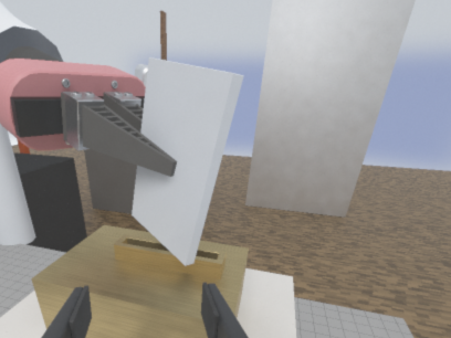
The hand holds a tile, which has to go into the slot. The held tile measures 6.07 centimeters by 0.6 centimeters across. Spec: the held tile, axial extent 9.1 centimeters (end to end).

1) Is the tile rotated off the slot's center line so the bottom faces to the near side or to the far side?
far side
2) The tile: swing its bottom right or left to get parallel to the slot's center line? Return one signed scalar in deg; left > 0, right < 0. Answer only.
-10
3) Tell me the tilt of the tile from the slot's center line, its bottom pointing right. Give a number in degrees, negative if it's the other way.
-10
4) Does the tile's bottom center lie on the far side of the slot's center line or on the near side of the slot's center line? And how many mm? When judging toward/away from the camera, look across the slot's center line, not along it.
far side, 1.9 mm
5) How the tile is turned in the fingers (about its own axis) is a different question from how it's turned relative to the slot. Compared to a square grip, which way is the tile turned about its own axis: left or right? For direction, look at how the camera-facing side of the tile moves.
left
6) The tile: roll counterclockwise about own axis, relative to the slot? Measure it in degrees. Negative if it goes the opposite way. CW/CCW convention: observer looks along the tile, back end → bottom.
-35
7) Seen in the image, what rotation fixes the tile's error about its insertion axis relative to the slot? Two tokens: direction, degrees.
anticlockwise 35
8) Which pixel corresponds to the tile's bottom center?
(159, 237)
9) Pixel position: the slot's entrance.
(168, 247)
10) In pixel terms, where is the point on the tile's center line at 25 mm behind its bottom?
(166, 200)
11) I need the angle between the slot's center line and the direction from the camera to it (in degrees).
60°
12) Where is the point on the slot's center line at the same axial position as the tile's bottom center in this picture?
(168, 238)
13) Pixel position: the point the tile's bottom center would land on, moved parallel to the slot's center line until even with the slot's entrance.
(159, 246)
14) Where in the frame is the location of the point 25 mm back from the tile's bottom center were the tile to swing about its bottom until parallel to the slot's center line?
(158, 198)
